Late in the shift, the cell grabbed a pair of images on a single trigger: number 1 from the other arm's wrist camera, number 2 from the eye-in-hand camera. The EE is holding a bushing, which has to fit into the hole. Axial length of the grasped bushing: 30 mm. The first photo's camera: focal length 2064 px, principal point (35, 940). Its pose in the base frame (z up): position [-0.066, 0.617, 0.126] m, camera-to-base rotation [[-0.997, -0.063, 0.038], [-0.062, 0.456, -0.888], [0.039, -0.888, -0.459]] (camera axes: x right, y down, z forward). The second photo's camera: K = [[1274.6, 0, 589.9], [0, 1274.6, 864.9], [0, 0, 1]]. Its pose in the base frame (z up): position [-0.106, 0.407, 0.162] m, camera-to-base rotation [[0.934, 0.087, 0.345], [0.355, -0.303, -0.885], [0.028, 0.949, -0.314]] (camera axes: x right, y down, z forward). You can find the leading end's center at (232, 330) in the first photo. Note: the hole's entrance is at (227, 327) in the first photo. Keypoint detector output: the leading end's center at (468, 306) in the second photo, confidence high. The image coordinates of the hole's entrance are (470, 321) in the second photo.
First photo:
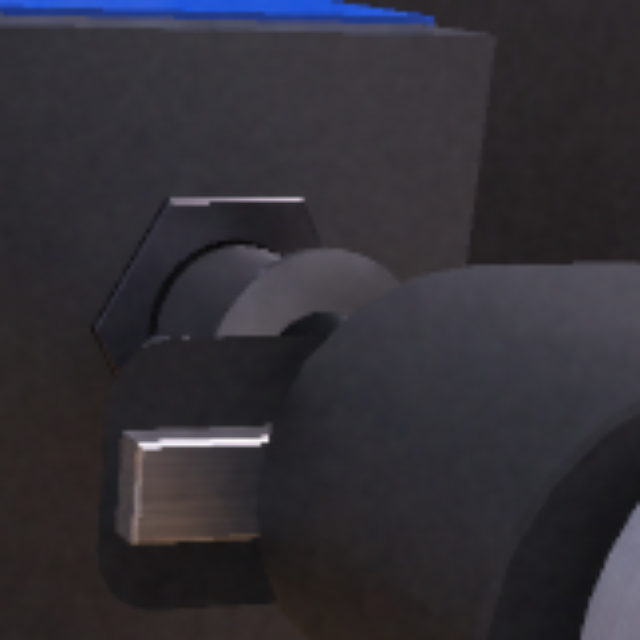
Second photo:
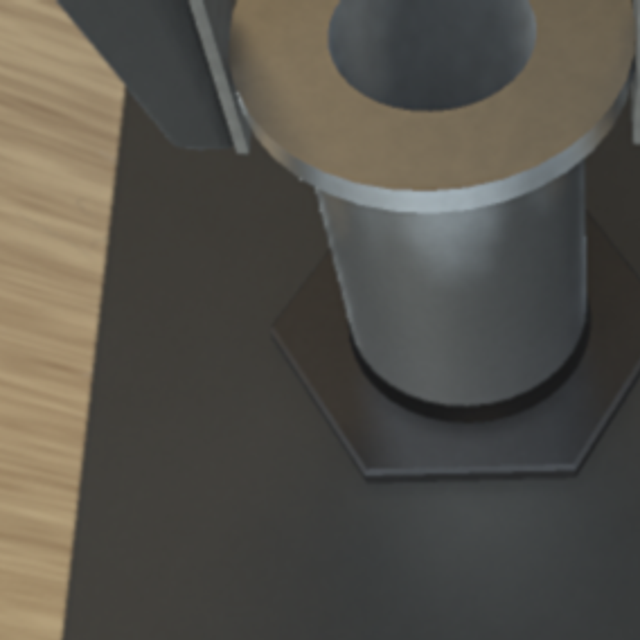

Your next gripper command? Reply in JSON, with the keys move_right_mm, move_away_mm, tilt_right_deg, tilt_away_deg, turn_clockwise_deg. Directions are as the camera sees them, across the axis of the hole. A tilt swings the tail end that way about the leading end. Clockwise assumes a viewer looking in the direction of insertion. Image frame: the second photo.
{"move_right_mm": 0.0, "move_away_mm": 0.0, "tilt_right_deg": 0, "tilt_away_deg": 0, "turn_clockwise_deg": 0}
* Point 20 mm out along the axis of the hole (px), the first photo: (281, 356)
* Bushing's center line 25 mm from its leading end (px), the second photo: (438, 85)
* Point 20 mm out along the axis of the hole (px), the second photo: (449, 157)
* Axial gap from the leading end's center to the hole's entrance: 2.0 mm
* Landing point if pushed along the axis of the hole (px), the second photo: (469, 321)
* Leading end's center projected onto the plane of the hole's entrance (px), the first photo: (227, 327)
